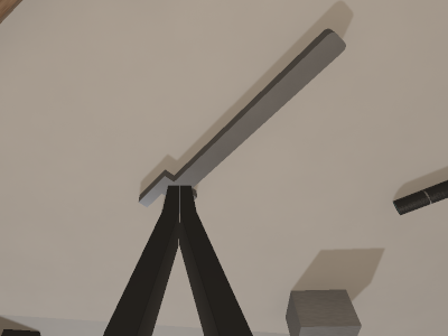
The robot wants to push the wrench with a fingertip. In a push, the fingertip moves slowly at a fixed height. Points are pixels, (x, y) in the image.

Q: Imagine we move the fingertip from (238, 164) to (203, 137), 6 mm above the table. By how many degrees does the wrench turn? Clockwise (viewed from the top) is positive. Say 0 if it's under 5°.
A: 16
